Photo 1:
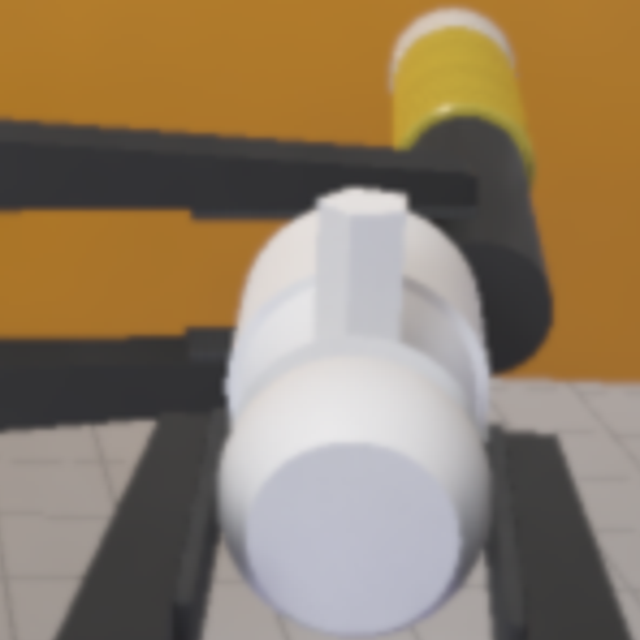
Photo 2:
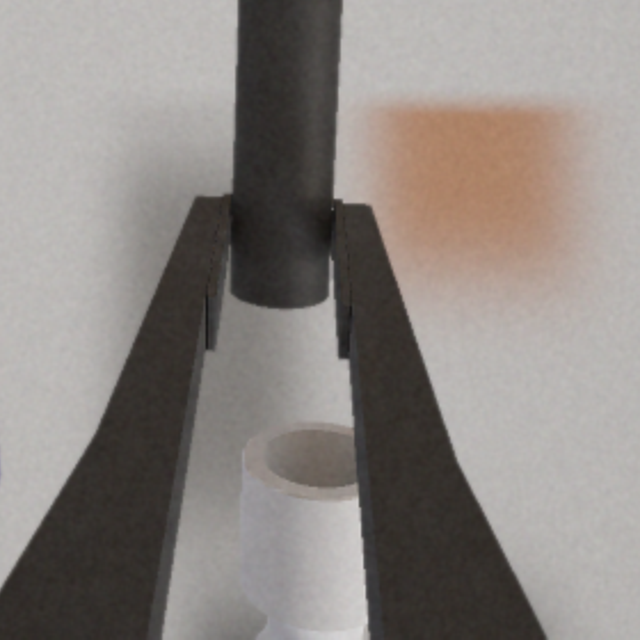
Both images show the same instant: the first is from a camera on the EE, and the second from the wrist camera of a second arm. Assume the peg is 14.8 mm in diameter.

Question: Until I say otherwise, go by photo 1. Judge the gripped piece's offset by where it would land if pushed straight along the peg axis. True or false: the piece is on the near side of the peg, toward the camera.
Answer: True
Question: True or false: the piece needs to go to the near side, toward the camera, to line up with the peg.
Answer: False
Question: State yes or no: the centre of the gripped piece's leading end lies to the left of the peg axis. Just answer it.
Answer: yes
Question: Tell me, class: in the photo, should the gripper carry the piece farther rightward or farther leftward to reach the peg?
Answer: It should carry it farther rightward.
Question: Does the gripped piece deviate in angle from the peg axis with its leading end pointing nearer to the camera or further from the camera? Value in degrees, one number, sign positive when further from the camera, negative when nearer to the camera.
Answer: 1
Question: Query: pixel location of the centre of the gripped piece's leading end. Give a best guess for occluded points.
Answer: (360, 313)
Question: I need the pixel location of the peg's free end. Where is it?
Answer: (480, 310)
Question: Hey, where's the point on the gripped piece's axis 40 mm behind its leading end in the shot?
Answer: (353, 498)
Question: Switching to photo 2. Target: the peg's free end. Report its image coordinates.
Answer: (278, 290)
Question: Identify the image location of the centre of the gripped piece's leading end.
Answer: (319, 457)
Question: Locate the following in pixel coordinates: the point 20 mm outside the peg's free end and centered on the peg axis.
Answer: (274, 416)
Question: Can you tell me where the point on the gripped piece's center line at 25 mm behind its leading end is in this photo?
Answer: (315, 618)
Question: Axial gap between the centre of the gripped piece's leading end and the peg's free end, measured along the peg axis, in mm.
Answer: 19.5 mm
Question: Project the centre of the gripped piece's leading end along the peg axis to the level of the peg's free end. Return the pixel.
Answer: (325, 324)
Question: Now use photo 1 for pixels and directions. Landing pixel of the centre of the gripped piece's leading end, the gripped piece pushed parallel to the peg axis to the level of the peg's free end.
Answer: (363, 244)
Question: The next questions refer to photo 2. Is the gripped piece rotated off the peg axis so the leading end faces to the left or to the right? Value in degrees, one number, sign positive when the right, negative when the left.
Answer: -1
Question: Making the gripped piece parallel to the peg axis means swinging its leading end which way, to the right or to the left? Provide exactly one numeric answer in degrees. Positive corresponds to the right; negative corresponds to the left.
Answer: 1
